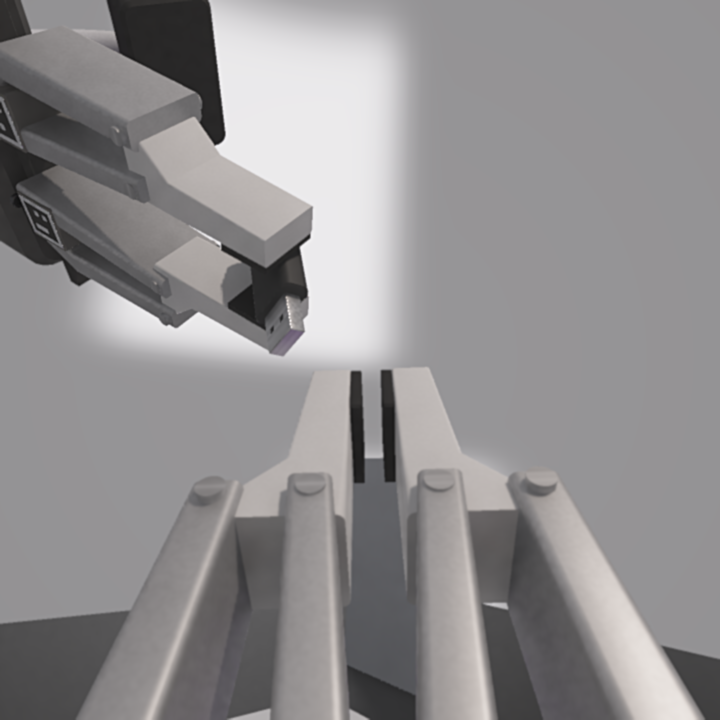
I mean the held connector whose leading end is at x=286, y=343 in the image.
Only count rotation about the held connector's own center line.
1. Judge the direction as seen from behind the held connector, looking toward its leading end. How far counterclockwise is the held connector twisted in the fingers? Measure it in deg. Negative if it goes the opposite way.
+27.6

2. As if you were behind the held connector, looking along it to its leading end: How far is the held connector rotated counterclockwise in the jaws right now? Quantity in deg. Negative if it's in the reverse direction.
+27.6

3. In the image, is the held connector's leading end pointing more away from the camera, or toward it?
toward

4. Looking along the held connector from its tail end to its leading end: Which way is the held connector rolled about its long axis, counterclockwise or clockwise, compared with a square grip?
counterclockwise
